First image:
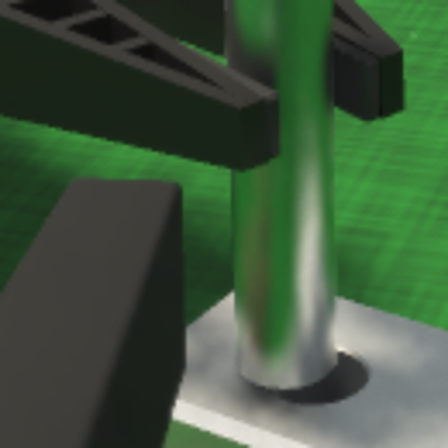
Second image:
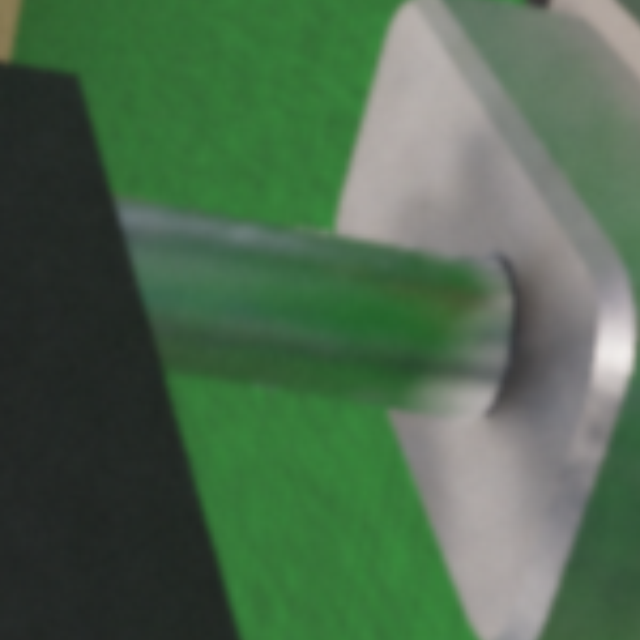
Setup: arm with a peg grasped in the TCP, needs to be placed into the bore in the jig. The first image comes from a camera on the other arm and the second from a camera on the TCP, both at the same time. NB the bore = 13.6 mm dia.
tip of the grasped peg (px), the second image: (481, 341)
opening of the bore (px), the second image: (485, 337)
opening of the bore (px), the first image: (316, 373)
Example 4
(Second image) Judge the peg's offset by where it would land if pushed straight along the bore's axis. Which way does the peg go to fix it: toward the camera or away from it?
Away from the camera, 4.1 mm.
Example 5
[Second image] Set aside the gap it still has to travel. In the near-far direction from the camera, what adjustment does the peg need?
Move it farther from the camera.
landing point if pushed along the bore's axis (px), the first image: (286, 370)
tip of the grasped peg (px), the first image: (286, 359)
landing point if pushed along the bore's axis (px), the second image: (501, 344)
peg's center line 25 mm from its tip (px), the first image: (282, 195)
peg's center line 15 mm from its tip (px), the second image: (303, 311)
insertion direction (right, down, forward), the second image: [0.98, 0.16, 0.14]
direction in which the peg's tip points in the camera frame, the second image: [0.98, 0.17, 0.12]
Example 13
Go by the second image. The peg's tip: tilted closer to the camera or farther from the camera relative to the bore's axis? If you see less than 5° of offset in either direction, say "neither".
neither
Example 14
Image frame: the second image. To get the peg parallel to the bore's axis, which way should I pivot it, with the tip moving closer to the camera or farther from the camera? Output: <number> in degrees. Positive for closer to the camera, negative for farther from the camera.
-1
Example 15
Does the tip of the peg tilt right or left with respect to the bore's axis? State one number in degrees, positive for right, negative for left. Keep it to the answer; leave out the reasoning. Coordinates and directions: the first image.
-1
